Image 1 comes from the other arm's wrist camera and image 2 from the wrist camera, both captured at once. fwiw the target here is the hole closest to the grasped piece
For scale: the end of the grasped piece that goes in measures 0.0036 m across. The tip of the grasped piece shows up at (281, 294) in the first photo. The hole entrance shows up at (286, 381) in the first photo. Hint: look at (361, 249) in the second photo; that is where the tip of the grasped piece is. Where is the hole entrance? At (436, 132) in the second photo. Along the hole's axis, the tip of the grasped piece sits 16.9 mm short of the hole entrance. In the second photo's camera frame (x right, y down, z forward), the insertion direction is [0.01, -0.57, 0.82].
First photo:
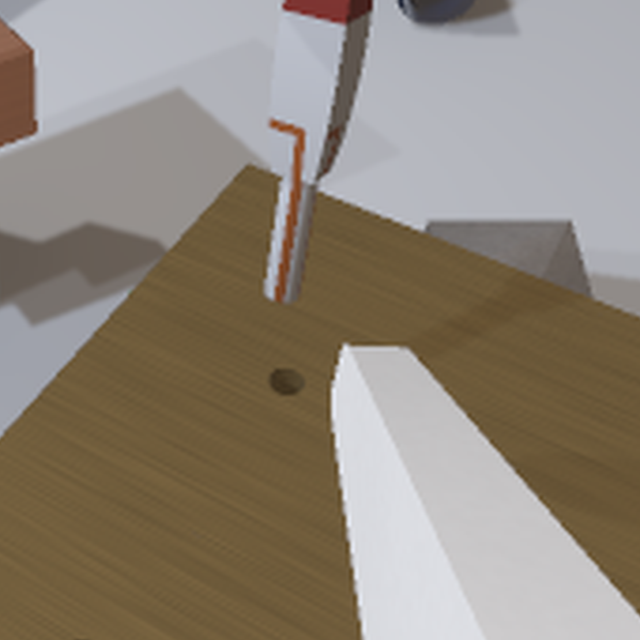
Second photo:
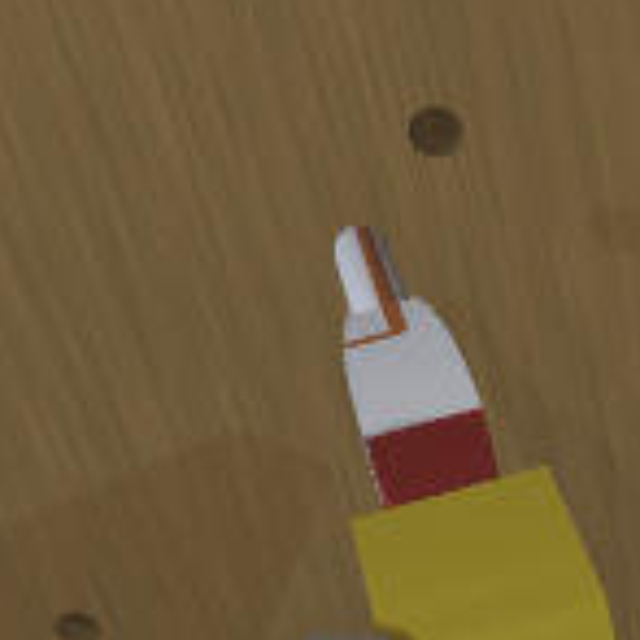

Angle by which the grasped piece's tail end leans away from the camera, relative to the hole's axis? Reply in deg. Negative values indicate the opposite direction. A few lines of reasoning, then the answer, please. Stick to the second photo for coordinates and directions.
Tip at (361, 249)
30 mm back along its center line: (433, 466)
If it were straight, that would be at (303, 529)
The difference has a component of 72.3 px nearer to the camera
At about 15.19 px/mm, that's 72.3 / 15.19 = 4.8 mm
Its tail end leans asin(4.8 / 30) = 9° that way, so its tip points further from the camera
Final answer: -9

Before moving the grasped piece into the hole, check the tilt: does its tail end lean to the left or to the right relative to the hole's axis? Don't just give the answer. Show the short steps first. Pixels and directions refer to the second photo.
Tip at (361, 249)
30 mm back along its center line: (433, 466)
If it were straight, that would be at (303, 529)
The difference has a component of 117.0 px to the right
At about 19.2 px/mm, that's 117.0 / 19.2 = 6.1 mm
Its tail end leans asin(6.1 / 30) = 12° that way, so its tip points to the left
Final answer: right

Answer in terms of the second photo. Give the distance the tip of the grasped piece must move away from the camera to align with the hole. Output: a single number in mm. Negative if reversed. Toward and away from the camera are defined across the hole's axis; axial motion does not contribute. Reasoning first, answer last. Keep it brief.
The second photo: tip at (361, 249), hole at (436, 132)
The first photo: tip at (281, 294), hole at (286, 381)
Let g be the gap along the axis, d the offset away from the second photo's camera, and s the offset to the right in the second photo
s ≈ -3.6 mm
In the second photo it looks 8.4 mm out along the axis: 0.44 g + 0.9 d + 0.03 s = 8.4
In the first photo it looks 8.8 mm out along the axis: 0.67 g - 0.51 d + 0.54 s = 8.8
Solving: g = 16.9 mm, d = 1.2 mm
Final answer: -1.2
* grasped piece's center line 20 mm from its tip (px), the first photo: (310, 116)
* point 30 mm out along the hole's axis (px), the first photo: (314, 178)
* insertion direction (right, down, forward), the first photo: [0.04, 0.77, 0.64]
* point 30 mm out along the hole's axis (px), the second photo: (402, 350)
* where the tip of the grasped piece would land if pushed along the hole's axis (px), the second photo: (384, 137)
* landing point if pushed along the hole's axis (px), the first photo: (268, 402)

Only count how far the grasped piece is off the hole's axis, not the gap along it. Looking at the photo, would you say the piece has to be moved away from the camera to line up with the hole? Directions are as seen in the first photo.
Yes

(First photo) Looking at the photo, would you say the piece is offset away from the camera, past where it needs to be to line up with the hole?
No

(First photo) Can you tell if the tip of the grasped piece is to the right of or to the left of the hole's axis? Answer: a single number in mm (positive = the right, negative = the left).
-1.7

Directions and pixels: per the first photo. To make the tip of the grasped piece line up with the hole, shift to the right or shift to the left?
right
